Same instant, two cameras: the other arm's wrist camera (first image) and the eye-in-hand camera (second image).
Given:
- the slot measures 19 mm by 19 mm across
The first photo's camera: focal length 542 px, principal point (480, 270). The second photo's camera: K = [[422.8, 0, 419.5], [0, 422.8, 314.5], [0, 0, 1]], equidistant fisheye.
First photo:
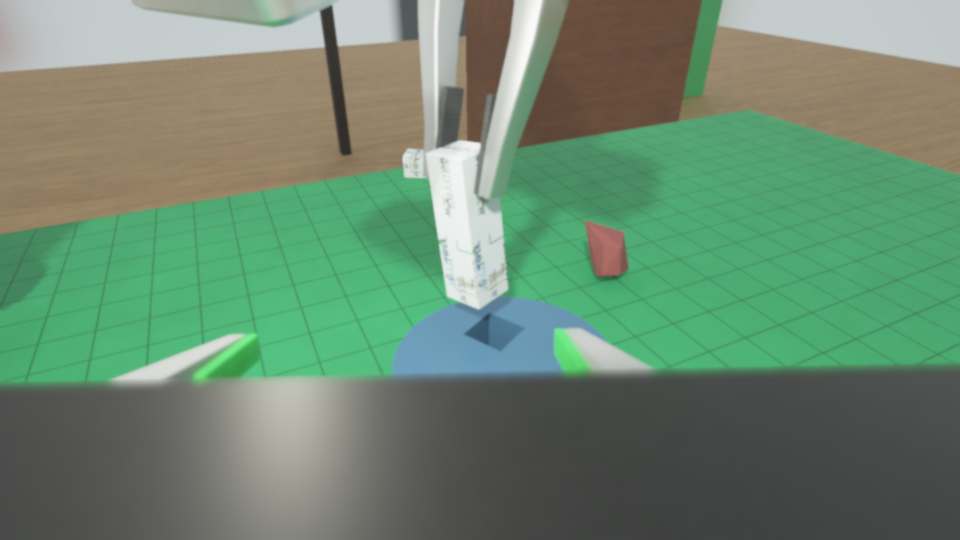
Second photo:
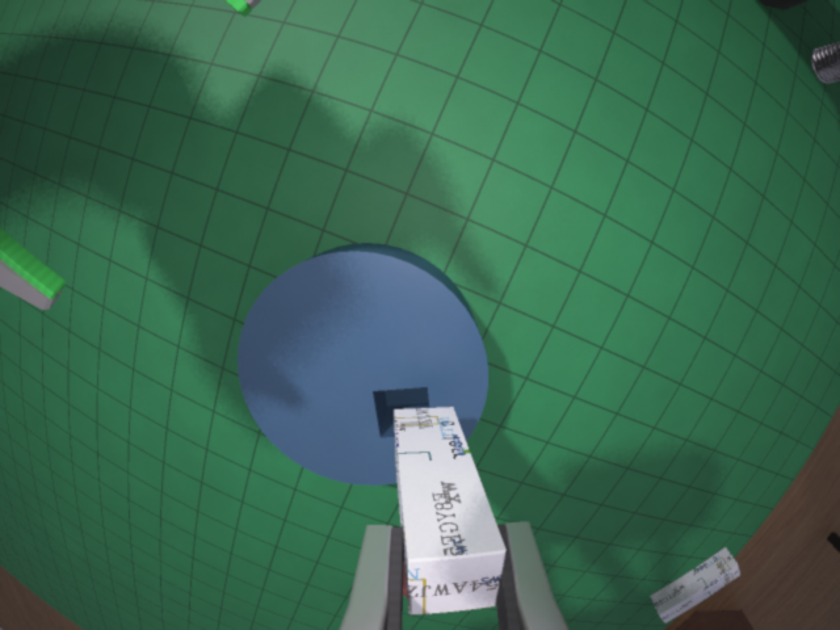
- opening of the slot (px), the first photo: (494, 331)
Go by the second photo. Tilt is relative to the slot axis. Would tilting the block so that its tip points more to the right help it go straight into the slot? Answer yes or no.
yes
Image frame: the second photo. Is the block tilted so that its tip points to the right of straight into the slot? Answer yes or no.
no
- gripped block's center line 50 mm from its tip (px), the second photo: (447, 547)
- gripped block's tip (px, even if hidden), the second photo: (423, 433)
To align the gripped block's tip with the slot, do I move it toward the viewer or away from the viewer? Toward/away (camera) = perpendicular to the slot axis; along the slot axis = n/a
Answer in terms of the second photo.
away
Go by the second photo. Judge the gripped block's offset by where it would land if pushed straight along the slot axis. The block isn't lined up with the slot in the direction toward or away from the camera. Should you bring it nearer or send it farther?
Farther
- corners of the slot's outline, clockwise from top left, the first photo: (463, 334), (489, 312), (525, 328), (500, 351)
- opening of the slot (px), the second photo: (403, 413)
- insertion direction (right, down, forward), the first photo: [0.00, 0.85, 0.53]
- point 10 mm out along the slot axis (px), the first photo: (494, 312)
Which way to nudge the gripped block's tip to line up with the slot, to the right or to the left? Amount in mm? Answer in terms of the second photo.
left, 7.2 mm
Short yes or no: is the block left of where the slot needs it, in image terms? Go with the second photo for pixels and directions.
No
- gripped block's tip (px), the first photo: (477, 293)
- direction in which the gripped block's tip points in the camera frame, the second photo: [-0.09, -0.25, 0.96]
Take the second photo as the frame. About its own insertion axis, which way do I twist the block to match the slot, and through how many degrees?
Counterclockwise, through 6.2 degrees.
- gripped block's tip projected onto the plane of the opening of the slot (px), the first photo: (477, 326)
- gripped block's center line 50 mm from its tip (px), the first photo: (463, 178)
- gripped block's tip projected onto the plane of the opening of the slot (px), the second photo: (424, 407)
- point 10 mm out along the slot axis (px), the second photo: (401, 427)
